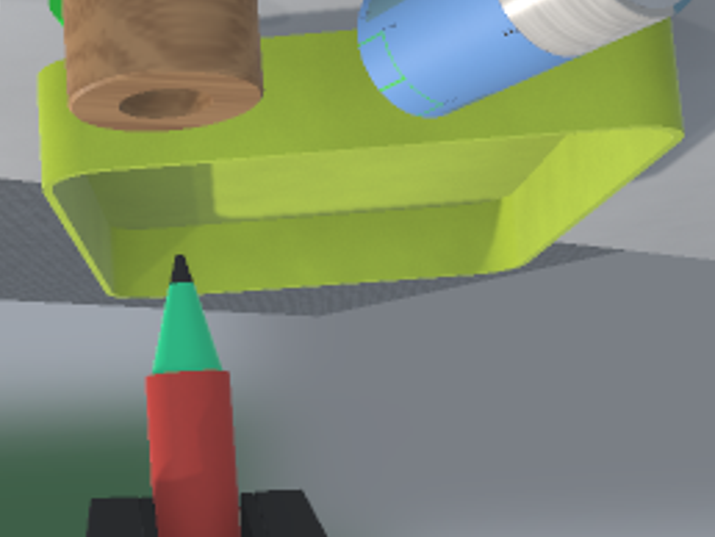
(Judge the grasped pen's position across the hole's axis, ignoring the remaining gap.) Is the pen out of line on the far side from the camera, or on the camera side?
On the far side from the camera, 8.0 mm.
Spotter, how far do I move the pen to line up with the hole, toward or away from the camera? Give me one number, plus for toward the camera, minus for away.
+8.0 mm
